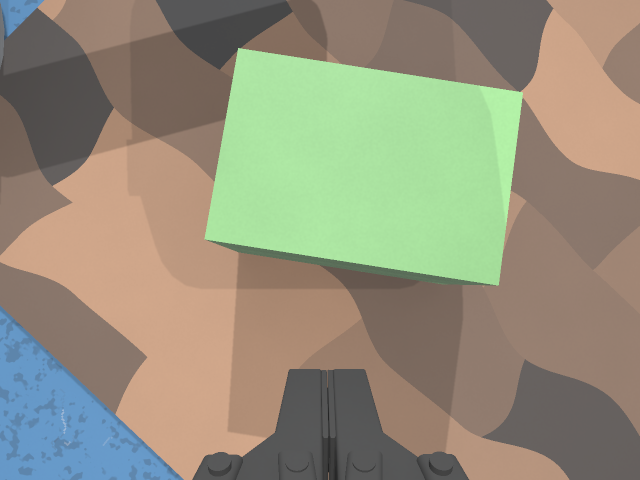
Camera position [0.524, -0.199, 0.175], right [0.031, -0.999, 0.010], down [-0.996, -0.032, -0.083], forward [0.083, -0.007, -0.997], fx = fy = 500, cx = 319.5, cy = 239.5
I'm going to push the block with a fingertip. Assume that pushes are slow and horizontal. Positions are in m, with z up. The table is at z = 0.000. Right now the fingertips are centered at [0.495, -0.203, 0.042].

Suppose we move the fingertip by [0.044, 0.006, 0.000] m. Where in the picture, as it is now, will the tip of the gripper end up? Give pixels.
[310, 224]

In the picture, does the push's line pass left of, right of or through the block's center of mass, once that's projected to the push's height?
Left of it

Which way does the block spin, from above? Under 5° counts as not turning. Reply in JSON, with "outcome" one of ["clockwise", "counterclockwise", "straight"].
{"outcome": "clockwise"}

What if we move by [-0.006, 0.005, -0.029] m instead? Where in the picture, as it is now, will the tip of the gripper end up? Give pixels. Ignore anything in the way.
[306, 393]

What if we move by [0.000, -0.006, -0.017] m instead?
[345, 382]
